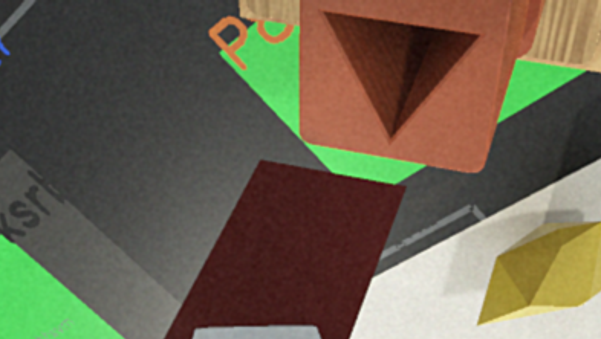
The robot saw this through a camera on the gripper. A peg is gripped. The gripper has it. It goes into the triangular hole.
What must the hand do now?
It's lined up and straight, so guide it straight in.
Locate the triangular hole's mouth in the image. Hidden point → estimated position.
(396, 65)
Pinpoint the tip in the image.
(332, 203)
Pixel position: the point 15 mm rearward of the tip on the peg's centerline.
(298, 280)
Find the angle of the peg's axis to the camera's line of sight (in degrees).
41
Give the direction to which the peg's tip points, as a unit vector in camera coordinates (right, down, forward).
[0.31, -0.71, 0.64]
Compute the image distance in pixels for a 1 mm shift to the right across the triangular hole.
6.8
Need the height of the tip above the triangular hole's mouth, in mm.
34
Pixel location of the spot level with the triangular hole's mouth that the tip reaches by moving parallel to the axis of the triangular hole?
(394, 65)
